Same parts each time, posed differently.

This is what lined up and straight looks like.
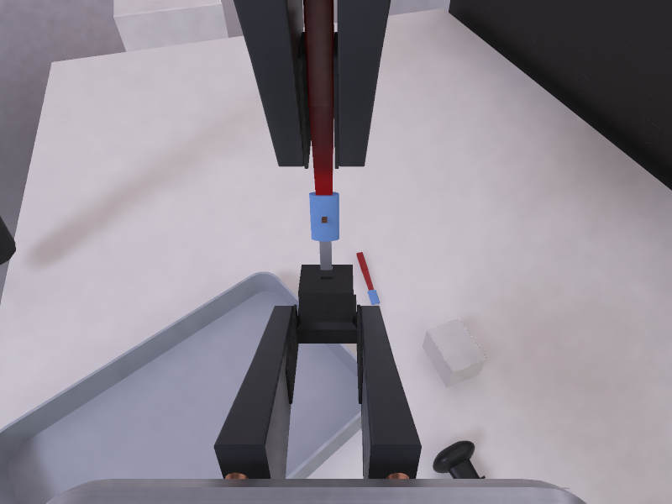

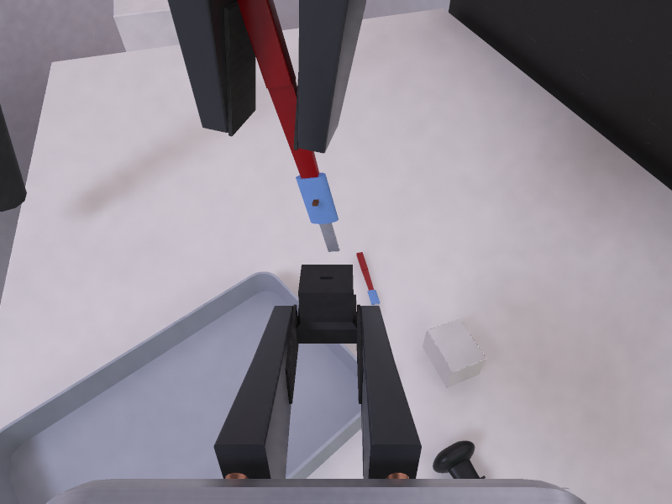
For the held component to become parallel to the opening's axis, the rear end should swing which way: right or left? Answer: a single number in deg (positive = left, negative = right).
-13

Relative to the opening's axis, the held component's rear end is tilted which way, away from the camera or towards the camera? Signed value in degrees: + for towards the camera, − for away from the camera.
4
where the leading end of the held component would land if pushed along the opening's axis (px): (334, 279)
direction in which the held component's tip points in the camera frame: [0.22, 0.74, 0.64]

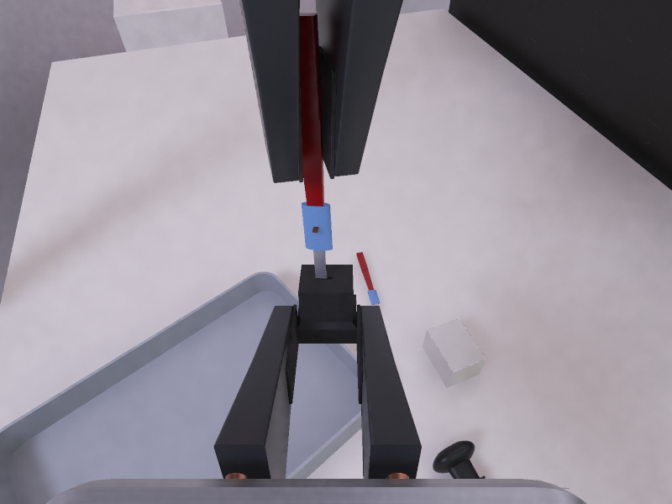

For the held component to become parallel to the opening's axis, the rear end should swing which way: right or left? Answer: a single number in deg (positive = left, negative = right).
-2

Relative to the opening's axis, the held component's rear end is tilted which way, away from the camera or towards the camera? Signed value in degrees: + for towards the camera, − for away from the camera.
0
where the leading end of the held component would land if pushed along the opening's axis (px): (321, 278)
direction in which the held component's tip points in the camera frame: [0.03, 0.81, 0.59]

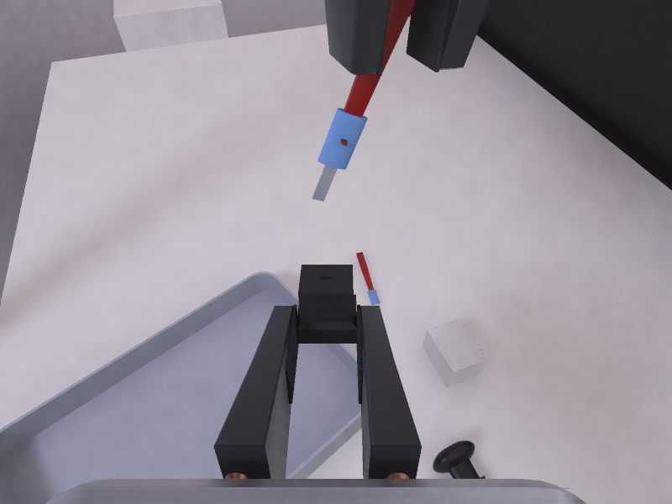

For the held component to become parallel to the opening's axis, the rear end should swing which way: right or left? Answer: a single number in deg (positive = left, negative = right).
21

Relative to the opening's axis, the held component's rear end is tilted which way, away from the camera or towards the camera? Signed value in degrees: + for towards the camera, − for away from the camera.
2
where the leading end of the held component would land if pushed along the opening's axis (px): (320, 273)
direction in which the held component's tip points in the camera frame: [-0.36, 0.75, 0.56]

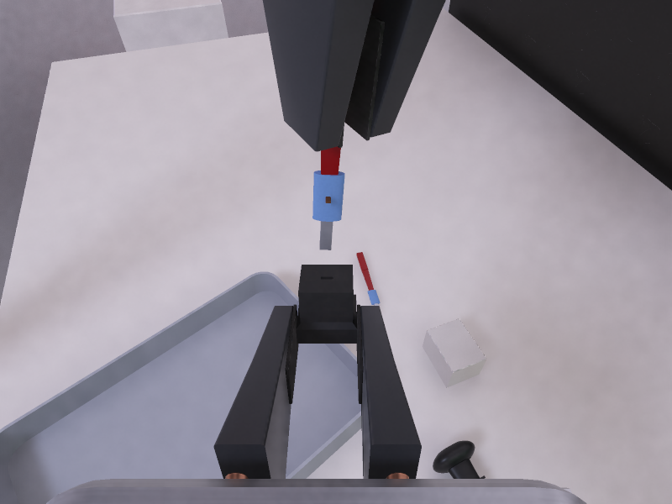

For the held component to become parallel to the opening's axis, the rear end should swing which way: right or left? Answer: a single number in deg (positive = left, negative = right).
4

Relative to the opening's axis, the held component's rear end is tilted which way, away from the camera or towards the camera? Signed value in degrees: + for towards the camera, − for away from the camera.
4
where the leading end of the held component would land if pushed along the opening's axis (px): (326, 275)
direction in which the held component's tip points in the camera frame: [-0.07, 0.76, 0.64]
